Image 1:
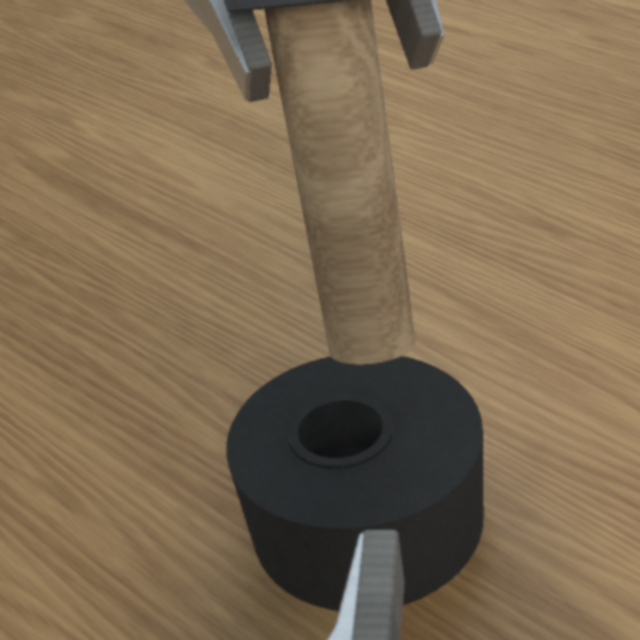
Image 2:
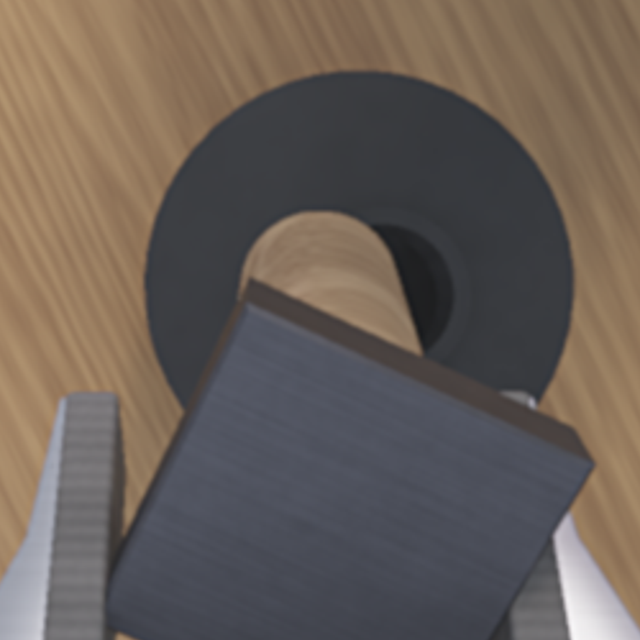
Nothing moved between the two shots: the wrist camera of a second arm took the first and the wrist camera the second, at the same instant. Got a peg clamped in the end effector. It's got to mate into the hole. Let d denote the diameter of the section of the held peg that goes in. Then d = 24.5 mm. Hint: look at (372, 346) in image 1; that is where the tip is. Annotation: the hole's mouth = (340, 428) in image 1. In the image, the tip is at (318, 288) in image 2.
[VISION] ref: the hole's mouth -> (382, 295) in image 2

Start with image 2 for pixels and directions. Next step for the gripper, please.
Tilt the peg's back end 3° right and 16° up in the image, pivoting on its tip. Move the peg 13.0 mm right. Then push it straight in.
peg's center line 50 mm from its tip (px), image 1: (342, 159)
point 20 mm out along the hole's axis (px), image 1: (331, 376)
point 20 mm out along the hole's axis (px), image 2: (396, 292)
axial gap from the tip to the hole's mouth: 26.2 mm
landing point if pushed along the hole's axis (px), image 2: (309, 293)
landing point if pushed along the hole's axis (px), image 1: (381, 416)
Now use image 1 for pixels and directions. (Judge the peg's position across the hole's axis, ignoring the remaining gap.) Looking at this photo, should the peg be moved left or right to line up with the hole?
It should be moved left.
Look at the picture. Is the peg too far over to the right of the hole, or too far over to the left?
right
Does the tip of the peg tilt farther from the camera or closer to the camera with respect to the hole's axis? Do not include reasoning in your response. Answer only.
closer
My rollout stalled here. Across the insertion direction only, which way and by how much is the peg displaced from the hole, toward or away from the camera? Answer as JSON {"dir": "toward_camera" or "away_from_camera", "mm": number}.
{"dir": "away_from_camera", "mm": 3.0}
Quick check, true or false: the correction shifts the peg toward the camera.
True
